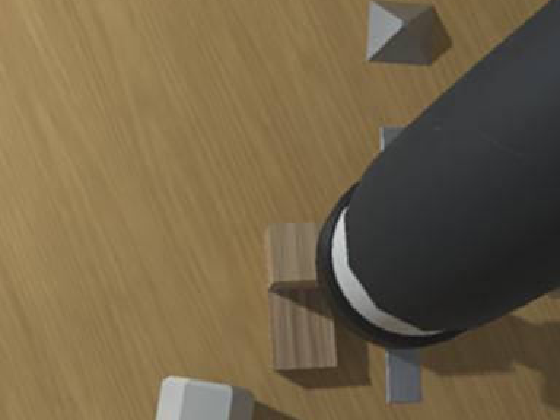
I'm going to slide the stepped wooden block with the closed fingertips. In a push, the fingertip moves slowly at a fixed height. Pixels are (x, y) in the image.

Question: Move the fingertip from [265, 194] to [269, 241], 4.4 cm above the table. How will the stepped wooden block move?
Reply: It slides, and turns counterclockwise by about 10° (seen from above).
